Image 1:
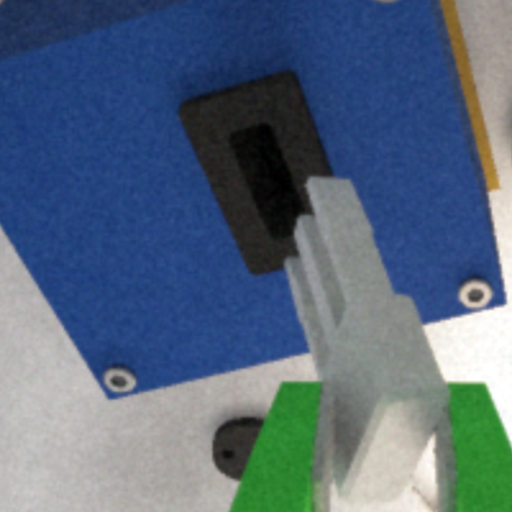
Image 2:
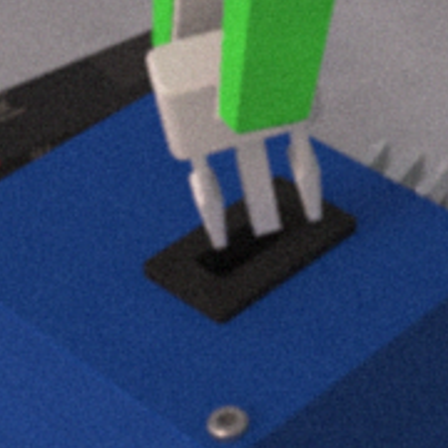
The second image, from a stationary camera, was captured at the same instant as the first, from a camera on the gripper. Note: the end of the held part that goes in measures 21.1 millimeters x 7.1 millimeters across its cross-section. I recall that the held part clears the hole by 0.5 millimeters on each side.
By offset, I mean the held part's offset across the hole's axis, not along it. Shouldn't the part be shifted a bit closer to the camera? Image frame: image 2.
No

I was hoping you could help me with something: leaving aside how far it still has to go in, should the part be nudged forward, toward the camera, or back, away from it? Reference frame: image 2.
back

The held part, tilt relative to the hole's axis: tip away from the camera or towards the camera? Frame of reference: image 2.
away

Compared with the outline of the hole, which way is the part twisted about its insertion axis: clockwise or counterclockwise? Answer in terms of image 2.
It's twisted clockwise.

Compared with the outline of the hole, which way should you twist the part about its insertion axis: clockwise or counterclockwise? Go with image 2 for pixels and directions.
Twist it counterclockwise.

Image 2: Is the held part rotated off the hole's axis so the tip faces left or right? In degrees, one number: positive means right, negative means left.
+4

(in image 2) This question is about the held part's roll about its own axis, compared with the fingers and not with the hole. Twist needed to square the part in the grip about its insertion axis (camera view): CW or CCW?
CCW

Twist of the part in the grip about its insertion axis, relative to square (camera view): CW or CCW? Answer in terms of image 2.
CW

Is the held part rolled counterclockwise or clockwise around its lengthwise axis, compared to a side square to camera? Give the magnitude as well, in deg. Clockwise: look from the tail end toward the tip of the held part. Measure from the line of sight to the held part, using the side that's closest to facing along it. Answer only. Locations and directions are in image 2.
counterclockwise, 5°
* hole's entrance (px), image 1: (270, 183)
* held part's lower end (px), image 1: (316, 224)
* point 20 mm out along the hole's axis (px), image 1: (258, 242)
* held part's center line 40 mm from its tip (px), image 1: (379, 409)
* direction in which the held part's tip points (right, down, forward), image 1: [-0.26, -0.74, 0.62]
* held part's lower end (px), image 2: (263, 216)
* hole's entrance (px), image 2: (251, 240)
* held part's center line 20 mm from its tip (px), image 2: (250, 151)
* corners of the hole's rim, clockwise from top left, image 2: (190, 260), (278, 202), (309, 220), (222, 279)
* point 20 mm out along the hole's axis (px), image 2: (243, 150)
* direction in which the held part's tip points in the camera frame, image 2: [0.09, 0.61, 0.78]
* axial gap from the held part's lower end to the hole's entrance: 11.7 mm
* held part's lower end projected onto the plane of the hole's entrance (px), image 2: (267, 269)
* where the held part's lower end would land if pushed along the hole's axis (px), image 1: (320, 190)

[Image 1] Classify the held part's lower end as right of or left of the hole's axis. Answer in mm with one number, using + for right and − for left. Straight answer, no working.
+8.7

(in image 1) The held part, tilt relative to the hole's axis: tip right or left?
left

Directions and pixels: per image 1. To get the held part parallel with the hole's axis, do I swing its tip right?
yes
